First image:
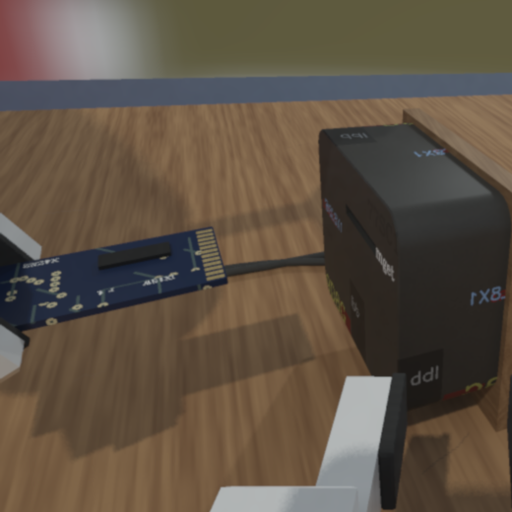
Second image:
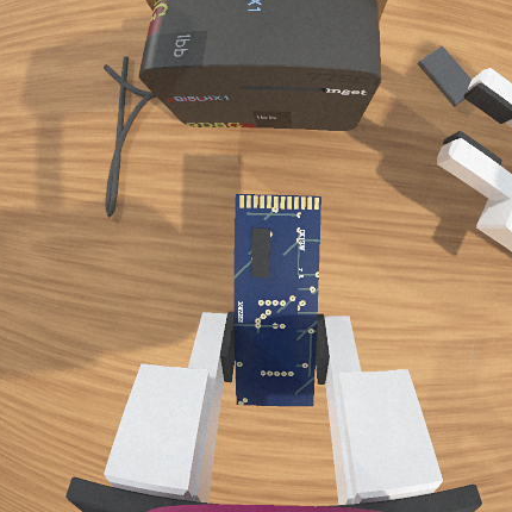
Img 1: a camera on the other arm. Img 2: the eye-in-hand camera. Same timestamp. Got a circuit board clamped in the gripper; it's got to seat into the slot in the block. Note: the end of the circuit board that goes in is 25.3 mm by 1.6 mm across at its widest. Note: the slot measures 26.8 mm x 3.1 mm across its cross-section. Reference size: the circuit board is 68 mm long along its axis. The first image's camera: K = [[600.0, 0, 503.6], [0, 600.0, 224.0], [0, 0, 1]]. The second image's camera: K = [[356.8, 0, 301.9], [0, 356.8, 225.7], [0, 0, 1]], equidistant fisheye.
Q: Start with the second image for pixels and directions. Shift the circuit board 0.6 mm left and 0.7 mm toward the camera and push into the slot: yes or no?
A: No. Swing the circuit board's tail end 4° toward the camera, pivoting on its tip. Twist it 2° counterclockwise, as seen from its tail end. Then make that move, and slide it straight in.
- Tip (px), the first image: (220, 253)
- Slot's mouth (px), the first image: (359, 228)
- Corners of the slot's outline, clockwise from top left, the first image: (345, 203), (375, 245), (375, 256), (346, 213)
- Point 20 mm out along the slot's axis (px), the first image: (280, 240)
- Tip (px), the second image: (278, 195)
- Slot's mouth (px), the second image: (282, 88)
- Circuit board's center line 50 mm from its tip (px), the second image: (275, 356)
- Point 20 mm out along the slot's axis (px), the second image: (278, 149)
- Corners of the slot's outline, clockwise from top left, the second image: (238, 85), (325, 88), (324, 92), (240, 89)
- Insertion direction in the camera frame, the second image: [0.04, -1.00, 0.03]
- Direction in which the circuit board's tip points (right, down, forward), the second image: [0.03, -1.00, -0.03]
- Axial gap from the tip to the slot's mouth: 33.7 mm
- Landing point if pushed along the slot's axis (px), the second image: (284, 89)
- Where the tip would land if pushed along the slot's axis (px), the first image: (360, 231)
